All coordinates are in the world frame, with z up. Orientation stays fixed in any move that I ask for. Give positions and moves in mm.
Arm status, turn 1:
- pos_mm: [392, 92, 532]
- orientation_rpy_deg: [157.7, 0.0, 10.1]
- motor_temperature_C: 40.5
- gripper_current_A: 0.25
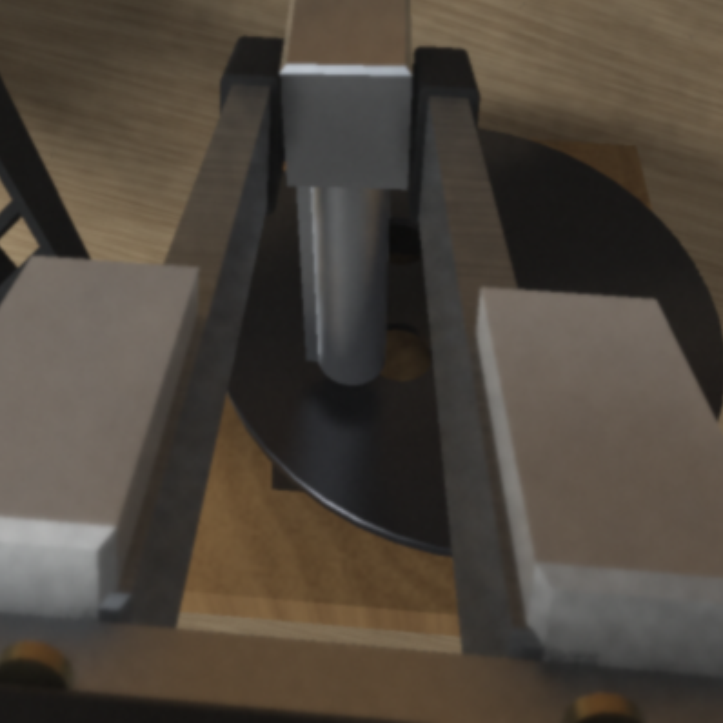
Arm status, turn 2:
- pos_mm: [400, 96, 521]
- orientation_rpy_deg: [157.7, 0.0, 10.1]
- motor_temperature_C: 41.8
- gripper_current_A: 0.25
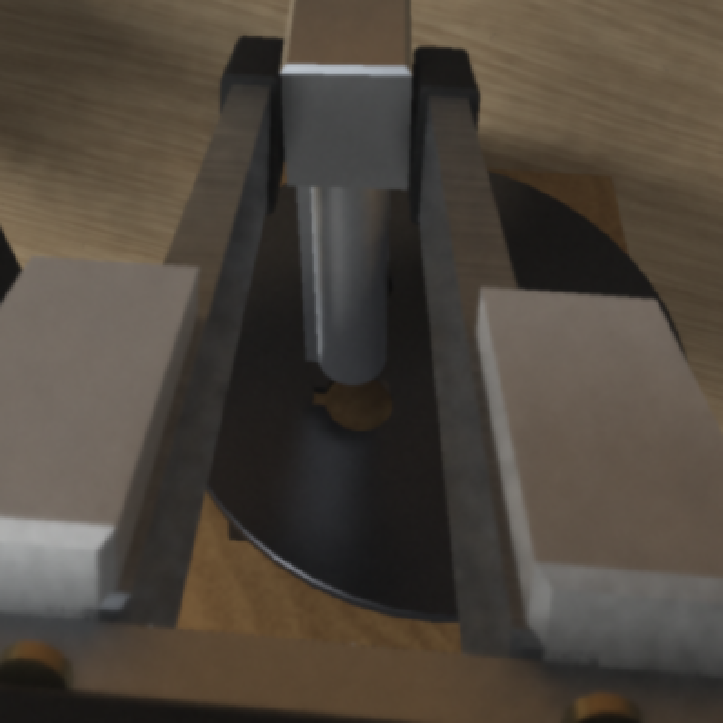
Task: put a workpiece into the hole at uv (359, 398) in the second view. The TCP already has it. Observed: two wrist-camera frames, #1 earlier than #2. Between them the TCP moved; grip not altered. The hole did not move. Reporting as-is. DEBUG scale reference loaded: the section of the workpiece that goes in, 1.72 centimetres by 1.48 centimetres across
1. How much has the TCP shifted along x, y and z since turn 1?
[8, 4, -11]
